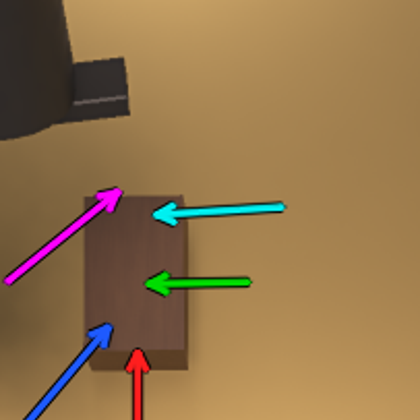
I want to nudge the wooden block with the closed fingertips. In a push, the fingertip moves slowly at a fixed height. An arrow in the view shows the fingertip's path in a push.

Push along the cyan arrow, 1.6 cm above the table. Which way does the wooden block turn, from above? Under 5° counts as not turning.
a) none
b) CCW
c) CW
b
